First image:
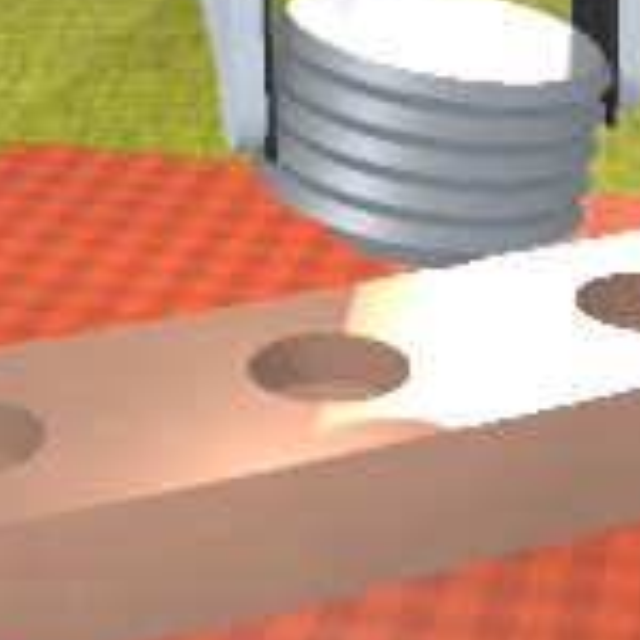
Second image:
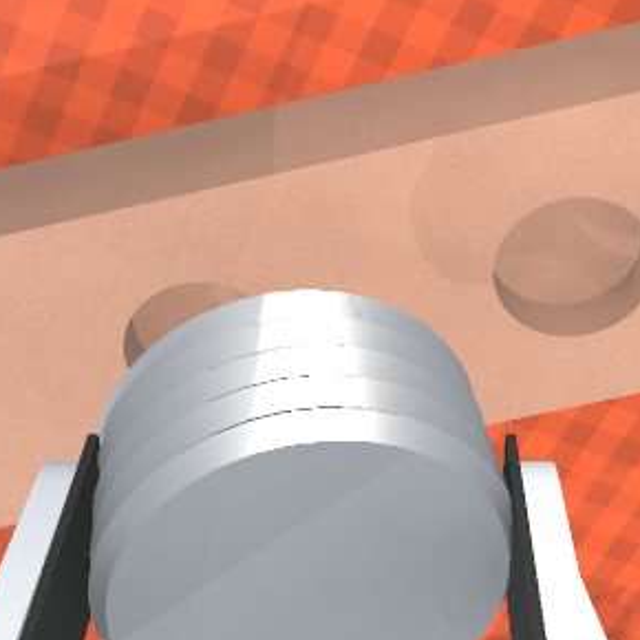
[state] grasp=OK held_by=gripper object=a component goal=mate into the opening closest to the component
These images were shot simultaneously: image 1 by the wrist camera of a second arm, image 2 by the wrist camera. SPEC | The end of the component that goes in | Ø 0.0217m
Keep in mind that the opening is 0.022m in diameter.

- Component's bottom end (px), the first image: (409, 236)
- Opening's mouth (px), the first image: (329, 367)
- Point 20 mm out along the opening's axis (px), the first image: (331, 228)
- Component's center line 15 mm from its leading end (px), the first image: (428, 132)
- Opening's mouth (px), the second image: (204, 349)
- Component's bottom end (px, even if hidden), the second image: (284, 403)
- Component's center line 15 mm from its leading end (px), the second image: (297, 492)
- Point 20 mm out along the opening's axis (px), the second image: (188, 450)
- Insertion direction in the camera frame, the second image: [-0.04, -0.43, 0.90]
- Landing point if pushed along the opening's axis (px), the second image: (289, 324)
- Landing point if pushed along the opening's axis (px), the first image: (406, 347)

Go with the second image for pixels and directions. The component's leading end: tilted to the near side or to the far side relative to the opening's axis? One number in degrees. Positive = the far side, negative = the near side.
-1

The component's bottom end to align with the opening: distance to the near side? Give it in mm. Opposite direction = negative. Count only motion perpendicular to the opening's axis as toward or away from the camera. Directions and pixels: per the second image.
-5

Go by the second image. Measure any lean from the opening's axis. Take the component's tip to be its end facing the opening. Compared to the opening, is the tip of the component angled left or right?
Left.

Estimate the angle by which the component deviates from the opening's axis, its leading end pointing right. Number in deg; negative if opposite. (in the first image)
-8

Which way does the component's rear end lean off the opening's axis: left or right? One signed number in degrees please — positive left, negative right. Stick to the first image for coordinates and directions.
-8
